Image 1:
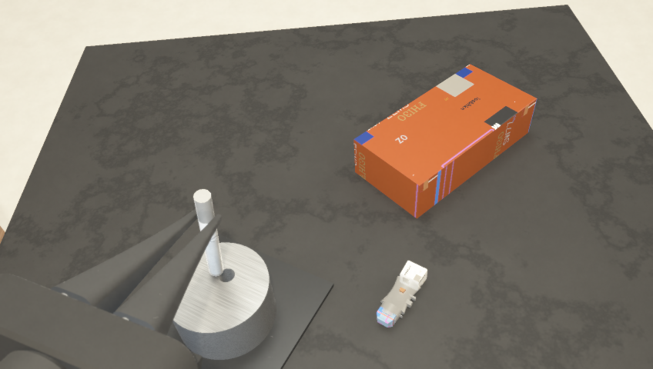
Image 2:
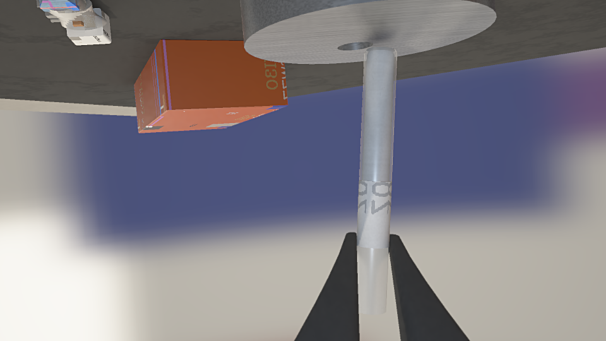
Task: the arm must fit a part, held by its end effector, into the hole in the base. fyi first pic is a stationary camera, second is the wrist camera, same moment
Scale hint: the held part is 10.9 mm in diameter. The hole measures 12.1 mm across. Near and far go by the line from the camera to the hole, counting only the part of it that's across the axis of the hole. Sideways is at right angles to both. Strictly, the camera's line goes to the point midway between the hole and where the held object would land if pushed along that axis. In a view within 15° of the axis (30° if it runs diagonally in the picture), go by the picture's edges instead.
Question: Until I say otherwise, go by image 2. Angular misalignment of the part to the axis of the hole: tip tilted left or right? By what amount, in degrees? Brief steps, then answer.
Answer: Tip at [380, 50]
50 mm back along its center line: [374, 198]
If it were straight, that would be at [393, 198]
The difference has a component of 18.7 px left
At about 2.99 px/mm, that's 18.7 / 2.99 = 6.3 mm
Its rear end leans asin(6.3 / 50) = 7° that way, so its tip points right
Answer: right, 7°
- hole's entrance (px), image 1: [226, 275]
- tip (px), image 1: [216, 270]
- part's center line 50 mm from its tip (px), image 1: [208, 231]
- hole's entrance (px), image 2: [355, 46]
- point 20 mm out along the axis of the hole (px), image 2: [360, 105]
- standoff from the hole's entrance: 2.1 mm
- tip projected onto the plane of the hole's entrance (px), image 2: [380, 43]
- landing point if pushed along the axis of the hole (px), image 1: [216, 272]
